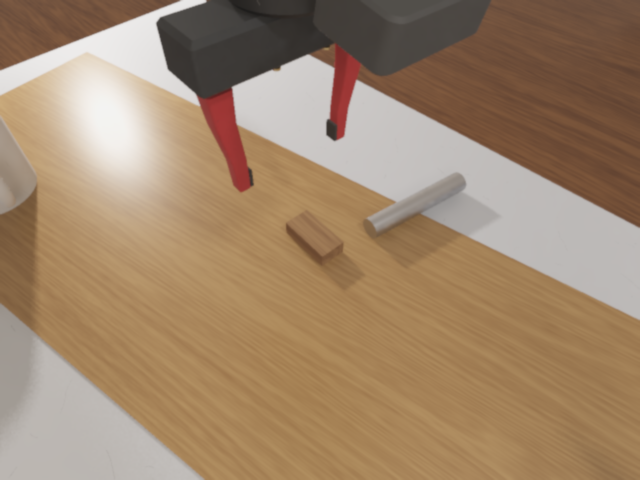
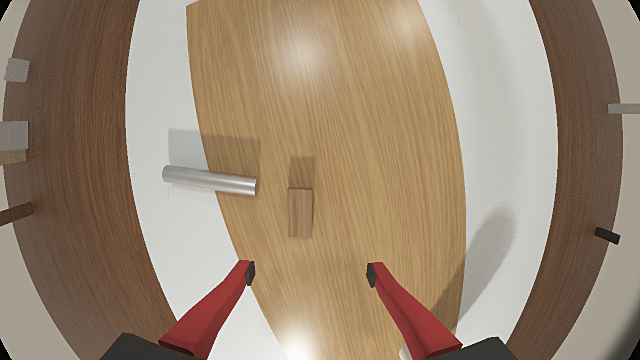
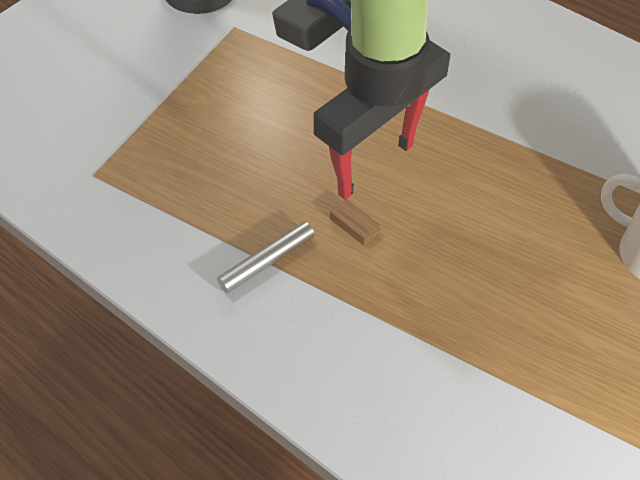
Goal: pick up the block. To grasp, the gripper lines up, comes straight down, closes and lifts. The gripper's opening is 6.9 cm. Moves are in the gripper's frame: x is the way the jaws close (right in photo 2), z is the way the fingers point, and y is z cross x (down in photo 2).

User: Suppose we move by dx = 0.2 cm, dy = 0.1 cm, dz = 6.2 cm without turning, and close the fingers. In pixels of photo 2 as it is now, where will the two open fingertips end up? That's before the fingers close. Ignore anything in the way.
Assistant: [273, 232] and [352, 233]

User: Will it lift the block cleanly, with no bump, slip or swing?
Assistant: No.
